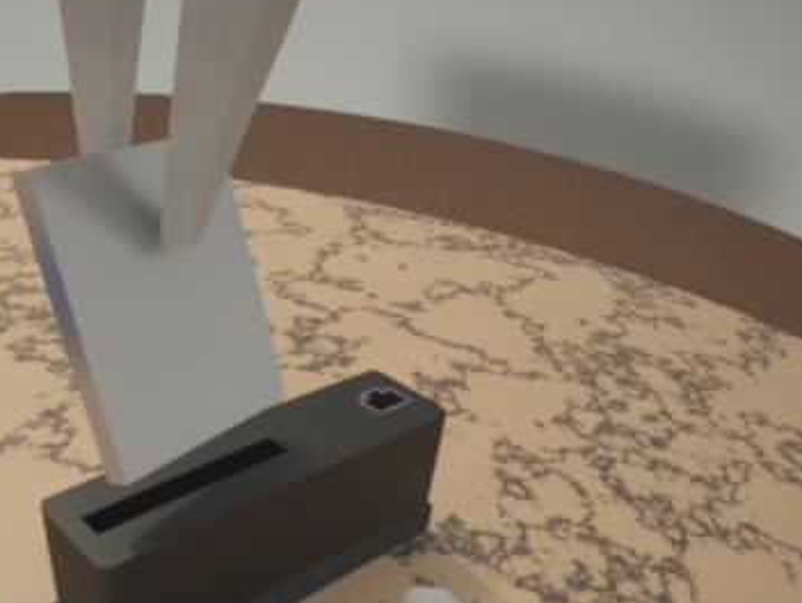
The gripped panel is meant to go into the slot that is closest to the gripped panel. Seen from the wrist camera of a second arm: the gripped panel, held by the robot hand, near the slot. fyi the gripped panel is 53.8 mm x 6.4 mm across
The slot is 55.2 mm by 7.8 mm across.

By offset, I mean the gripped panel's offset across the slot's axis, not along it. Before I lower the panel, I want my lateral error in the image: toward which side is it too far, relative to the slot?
The right.
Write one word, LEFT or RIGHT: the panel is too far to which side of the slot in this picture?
RIGHT
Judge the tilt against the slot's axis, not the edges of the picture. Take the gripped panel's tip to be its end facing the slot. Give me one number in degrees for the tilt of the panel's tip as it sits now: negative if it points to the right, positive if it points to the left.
-14°
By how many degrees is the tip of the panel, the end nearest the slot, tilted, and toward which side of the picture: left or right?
14° to the right
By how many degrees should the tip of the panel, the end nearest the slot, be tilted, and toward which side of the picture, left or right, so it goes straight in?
14° to the left
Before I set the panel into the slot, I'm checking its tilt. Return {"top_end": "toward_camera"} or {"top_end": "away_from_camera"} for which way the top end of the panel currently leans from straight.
{"top_end": "away_from_camera"}
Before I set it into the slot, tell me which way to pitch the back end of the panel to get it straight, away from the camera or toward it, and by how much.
Toward the camera by 17°
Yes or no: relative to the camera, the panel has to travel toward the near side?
Yes
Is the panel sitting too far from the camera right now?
Yes
